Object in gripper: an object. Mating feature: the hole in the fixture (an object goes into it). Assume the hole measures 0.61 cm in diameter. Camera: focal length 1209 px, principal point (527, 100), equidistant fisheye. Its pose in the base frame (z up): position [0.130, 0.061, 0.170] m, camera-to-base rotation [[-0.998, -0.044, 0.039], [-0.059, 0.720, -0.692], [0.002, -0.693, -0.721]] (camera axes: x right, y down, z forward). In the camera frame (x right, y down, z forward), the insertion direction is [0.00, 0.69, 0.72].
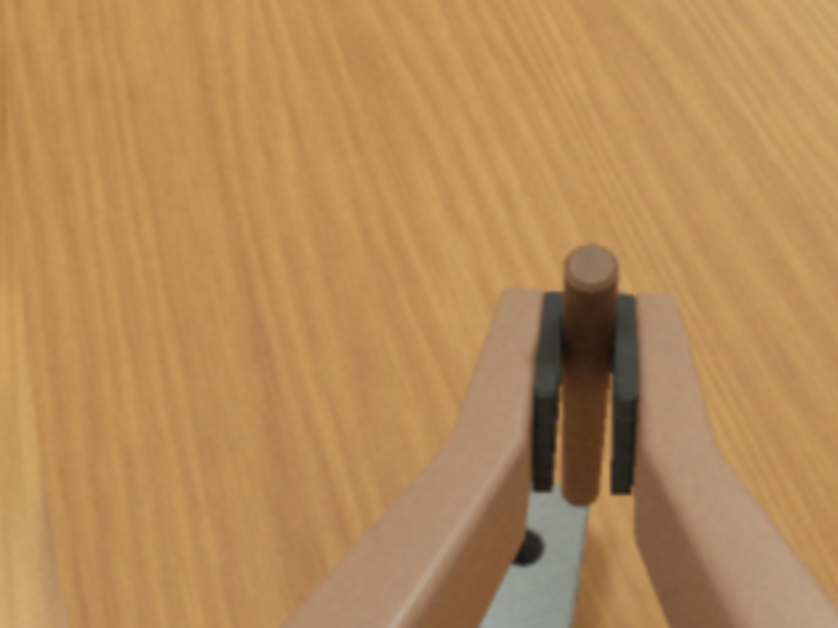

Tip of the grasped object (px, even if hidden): (580, 490)
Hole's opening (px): (522, 546)
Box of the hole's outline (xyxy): [502, 528, 543, 565]
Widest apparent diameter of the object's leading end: 30 px
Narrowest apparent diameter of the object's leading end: 28 px
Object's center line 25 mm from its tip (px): (584, 414)
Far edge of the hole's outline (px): (523, 528)
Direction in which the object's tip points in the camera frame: [0.02, 0.63, 0.77]
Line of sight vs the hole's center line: 22.7°
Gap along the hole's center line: 20 mm
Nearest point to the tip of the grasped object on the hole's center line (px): (522, 490)
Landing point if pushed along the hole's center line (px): (574, 547)
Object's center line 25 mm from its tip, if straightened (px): (588, 399)
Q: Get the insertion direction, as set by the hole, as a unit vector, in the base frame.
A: [0.00, 0.00, -1.00]
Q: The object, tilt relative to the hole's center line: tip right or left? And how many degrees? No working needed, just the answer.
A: 1.0° right
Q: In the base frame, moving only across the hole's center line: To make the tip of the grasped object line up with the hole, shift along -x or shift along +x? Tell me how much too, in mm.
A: 8 mm +x
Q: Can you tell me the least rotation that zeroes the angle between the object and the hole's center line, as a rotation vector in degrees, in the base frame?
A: [5, -1, 0]
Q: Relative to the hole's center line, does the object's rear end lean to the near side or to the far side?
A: Near side
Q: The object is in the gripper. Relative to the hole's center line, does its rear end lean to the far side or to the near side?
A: Near side
